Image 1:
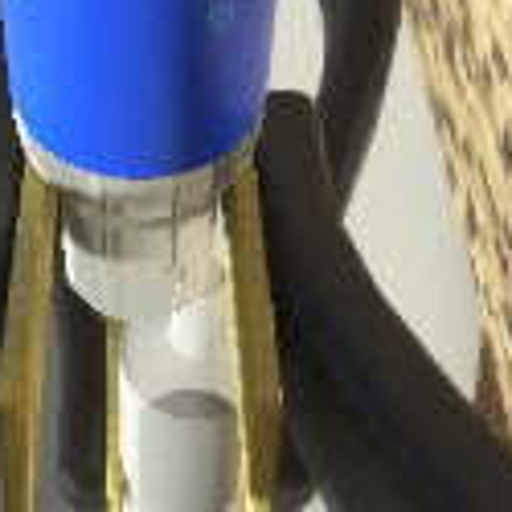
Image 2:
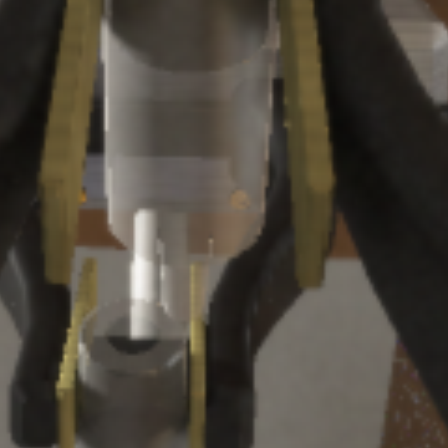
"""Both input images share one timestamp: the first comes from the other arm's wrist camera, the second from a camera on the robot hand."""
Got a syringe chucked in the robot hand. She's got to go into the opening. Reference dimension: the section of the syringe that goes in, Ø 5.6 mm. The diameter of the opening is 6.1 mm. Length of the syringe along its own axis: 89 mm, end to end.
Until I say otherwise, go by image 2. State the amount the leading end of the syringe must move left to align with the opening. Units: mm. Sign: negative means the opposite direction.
5.7

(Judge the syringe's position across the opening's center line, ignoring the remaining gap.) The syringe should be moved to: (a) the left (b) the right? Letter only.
a

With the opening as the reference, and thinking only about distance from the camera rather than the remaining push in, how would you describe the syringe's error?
Closer to the camera than the target
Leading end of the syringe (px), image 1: (202, 277)
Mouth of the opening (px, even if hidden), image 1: (139, 260)
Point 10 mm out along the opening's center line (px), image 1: (139, 318)
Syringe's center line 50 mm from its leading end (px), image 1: (187, 482)
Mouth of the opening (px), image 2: (132, 334)
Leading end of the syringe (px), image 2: (183, 305)
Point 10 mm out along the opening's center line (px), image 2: (131, 275)
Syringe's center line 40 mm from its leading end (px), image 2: (190, 7)
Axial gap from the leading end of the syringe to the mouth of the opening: 9.8 mm
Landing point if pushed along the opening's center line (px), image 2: (182, 363)
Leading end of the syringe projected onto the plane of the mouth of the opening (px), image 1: (206, 218)

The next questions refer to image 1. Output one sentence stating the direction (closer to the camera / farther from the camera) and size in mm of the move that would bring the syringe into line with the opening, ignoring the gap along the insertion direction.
Move it 4.5 mm closer to the camera.

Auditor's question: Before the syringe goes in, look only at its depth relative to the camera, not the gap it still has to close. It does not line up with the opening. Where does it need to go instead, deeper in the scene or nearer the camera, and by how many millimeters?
Nearer the camera, 4.5 mm
